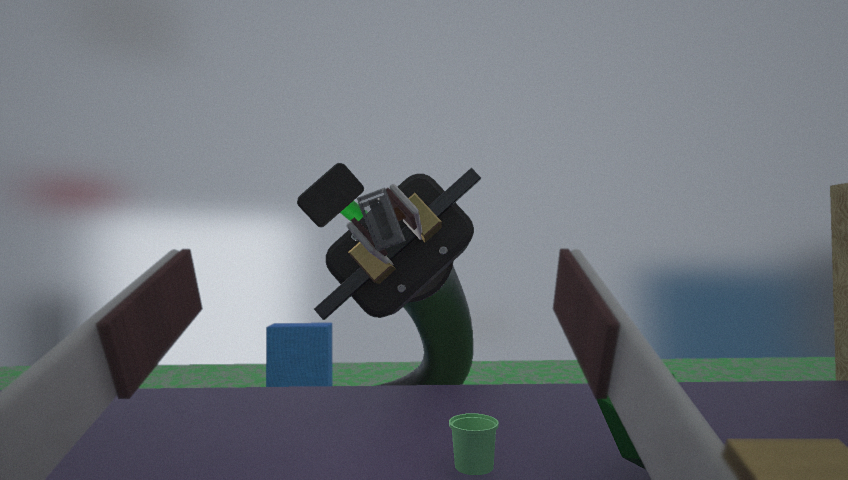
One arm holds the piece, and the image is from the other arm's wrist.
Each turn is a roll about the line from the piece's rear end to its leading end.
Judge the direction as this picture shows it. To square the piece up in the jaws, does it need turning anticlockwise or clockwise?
anticlockwise

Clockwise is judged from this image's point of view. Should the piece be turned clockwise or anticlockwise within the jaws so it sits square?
anticlockwise
